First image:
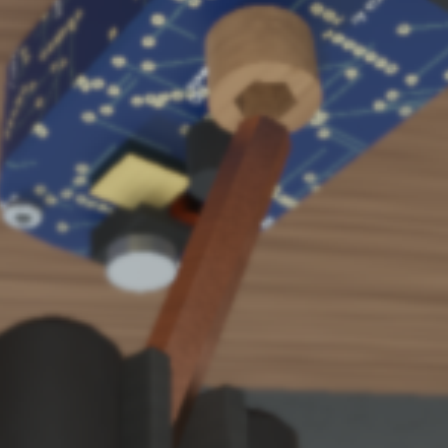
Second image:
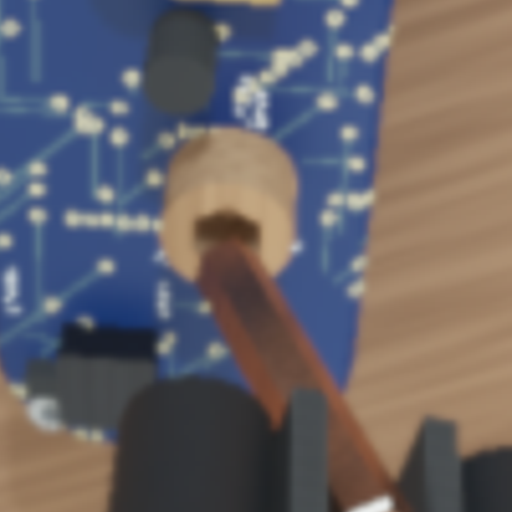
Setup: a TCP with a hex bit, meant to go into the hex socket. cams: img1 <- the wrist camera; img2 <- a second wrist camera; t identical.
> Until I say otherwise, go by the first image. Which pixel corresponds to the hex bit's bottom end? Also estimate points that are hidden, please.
(266, 131)
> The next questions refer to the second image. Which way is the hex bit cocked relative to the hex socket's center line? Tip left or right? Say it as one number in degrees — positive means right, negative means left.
-17
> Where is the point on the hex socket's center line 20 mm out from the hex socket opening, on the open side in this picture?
(211, 415)
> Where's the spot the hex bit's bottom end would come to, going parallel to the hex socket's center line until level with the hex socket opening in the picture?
(228, 236)
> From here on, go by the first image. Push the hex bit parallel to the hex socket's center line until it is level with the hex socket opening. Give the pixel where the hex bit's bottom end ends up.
(263, 101)
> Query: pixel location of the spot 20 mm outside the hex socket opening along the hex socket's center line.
(284, 283)
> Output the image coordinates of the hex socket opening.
(265, 101)
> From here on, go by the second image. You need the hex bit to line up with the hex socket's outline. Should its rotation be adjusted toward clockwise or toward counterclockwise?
It should be adjusted toward counterclockwise.
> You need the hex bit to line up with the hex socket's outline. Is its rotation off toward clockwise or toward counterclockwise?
It's off toward clockwise.
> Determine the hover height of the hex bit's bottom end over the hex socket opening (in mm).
3.7 mm
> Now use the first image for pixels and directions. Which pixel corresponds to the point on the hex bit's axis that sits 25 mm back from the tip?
(175, 361)
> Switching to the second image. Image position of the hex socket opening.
(226, 237)
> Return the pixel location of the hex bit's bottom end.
(226, 266)
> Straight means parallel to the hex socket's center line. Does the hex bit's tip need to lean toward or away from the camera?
It needs to lean toward the camera.
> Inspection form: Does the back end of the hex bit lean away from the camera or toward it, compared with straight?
The back end leans 13° toward the camera.
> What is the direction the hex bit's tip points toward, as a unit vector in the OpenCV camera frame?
[-0.33, -0.38, 0.87]
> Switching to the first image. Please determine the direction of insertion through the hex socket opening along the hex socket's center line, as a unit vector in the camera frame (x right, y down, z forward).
[-0.02, -0.85, 0.52]
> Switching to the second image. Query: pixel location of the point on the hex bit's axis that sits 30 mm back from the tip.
(346, 482)
